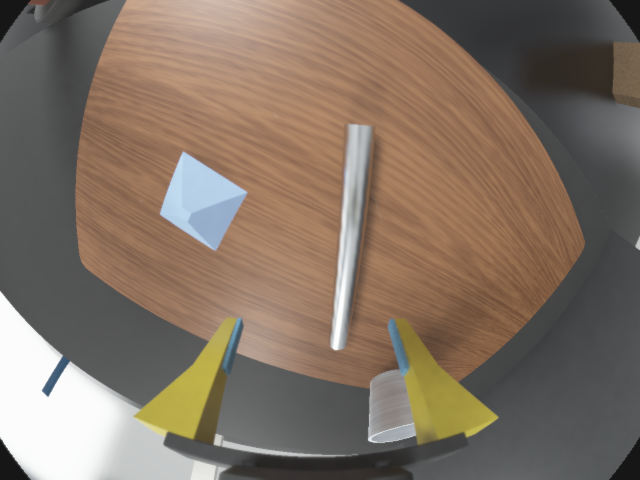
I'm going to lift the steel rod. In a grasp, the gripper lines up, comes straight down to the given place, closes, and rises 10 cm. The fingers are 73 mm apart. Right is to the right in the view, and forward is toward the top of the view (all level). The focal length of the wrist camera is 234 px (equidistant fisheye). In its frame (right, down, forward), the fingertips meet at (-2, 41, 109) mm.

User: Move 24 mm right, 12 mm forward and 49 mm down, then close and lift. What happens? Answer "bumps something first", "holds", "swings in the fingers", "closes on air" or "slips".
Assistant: closes on air

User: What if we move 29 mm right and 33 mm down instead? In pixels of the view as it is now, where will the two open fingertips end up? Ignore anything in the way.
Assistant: (303, 283) and (419, 281)

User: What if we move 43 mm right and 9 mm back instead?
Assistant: (329, 335) and (454, 325)
